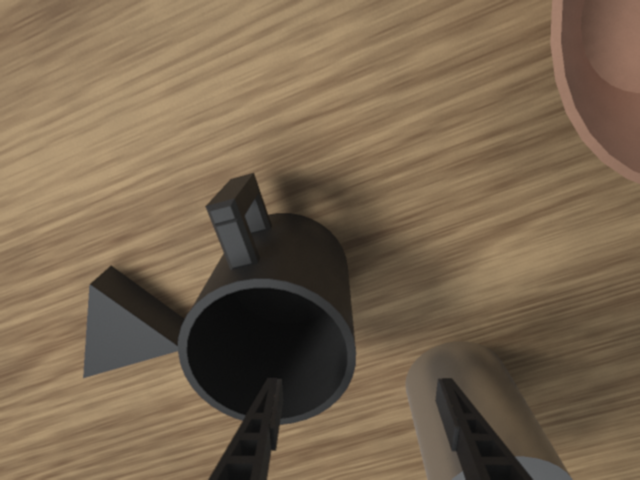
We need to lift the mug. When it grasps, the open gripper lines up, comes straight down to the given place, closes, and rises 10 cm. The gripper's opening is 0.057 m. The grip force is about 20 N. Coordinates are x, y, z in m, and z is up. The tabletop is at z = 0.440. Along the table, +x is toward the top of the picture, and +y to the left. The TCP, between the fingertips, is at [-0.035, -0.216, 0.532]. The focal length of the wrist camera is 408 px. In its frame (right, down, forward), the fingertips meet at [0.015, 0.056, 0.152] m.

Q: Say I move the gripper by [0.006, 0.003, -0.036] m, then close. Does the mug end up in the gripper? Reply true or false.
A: true
